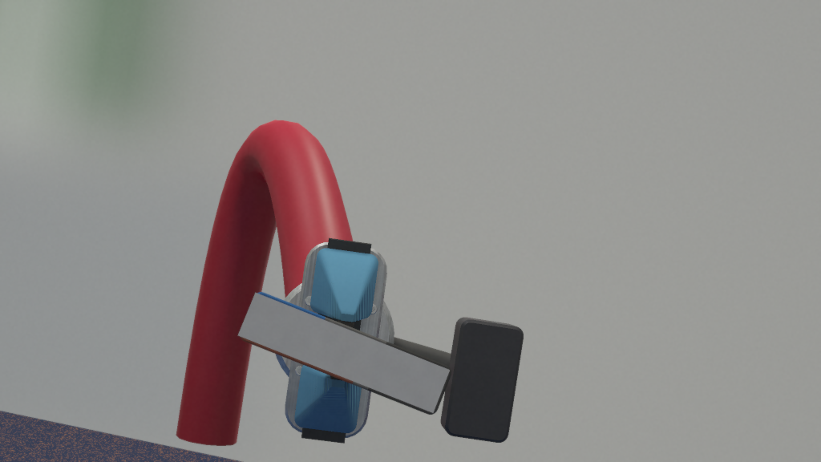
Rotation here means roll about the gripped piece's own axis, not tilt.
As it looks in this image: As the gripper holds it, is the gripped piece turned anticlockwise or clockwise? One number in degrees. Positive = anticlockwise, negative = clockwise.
-14
